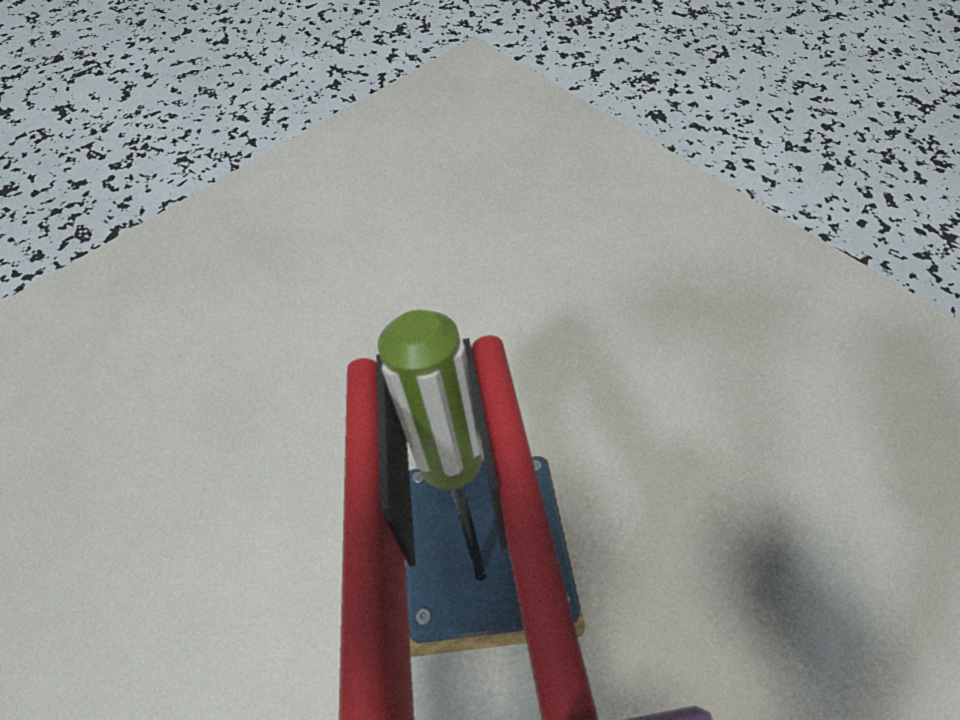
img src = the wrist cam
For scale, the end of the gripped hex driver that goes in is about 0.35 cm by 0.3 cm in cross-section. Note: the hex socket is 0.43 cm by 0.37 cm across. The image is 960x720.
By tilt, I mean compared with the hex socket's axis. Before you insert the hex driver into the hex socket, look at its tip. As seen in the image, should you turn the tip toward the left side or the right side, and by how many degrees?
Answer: The left side, 4.5 degrees
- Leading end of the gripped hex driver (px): (479, 569)
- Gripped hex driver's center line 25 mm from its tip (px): (470, 535)
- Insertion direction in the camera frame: [0.03, 0.68, 0.73]
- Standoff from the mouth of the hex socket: 1 mm
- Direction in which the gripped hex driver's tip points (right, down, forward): [0.11, 0.67, 0.73]
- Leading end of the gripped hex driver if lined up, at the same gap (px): (480, 573)
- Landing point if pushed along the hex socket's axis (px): (479, 571)
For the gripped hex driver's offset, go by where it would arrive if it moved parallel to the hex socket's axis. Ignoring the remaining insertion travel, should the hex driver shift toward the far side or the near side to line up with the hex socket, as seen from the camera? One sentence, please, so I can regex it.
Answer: It should shift toward the near side.
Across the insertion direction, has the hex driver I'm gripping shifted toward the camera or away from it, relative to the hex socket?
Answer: It has shifted away from the camera.
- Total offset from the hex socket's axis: 1 mm
